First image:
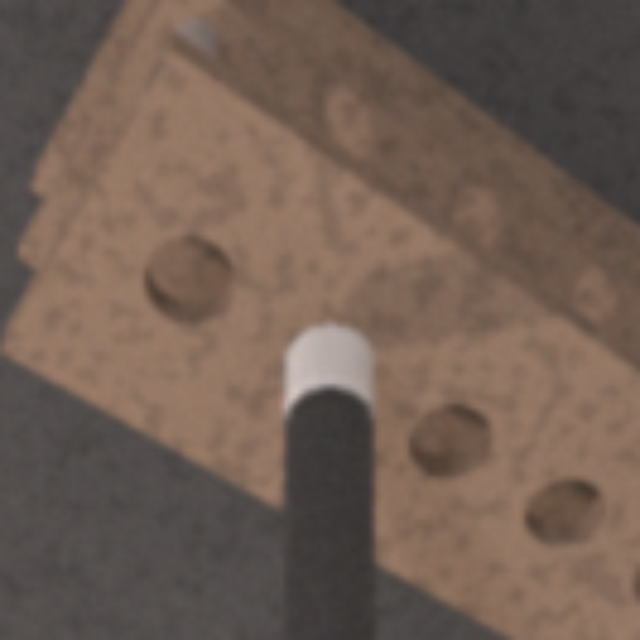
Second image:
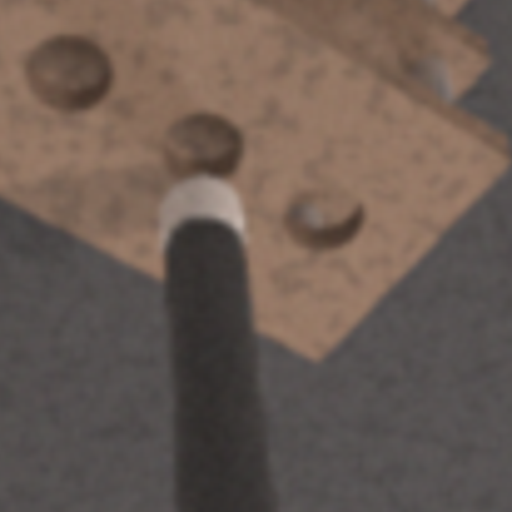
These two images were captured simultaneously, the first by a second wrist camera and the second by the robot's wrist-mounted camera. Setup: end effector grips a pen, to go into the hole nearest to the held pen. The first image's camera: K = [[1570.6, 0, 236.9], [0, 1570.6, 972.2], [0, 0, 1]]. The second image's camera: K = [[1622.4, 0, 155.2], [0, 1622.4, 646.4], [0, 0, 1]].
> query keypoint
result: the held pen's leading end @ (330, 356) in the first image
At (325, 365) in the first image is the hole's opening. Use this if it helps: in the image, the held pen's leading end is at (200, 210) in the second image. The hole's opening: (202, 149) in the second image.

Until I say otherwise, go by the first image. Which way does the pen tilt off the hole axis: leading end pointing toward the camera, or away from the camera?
Toward
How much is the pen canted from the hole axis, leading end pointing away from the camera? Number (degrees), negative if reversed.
-9
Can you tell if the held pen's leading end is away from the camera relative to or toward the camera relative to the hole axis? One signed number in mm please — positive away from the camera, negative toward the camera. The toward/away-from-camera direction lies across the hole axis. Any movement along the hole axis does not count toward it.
-4.5
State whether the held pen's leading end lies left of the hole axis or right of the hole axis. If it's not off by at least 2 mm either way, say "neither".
neither
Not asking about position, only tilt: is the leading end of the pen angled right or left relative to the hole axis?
Right
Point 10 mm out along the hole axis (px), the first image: (328, 414)
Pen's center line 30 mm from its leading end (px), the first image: (328, 559)
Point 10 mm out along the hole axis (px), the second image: (202, 201)
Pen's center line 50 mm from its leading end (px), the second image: (222, 459)
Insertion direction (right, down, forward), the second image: [0.01, -0.79, 0.62]
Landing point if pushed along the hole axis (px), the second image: (200, 181)
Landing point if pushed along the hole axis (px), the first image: (328, 328)
